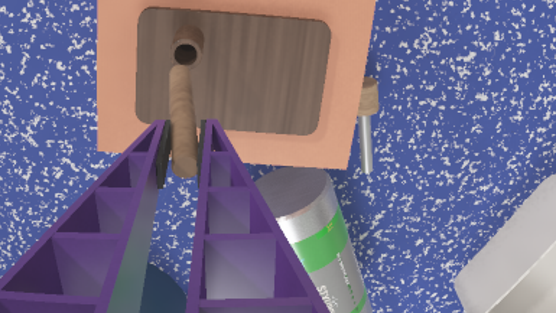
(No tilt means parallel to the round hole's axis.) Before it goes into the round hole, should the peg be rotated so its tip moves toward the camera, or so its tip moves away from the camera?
It should be rotated so its tip moves away from the camera.

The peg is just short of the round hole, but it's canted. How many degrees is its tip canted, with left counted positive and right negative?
+6°
